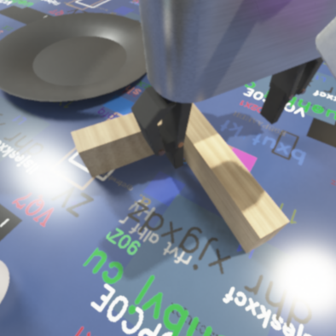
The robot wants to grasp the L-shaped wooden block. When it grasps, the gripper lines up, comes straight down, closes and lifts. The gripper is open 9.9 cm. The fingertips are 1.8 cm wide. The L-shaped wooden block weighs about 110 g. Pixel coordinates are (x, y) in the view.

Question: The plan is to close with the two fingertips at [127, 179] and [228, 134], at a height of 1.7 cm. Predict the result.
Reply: It's held firmly, and lifts cleanly.
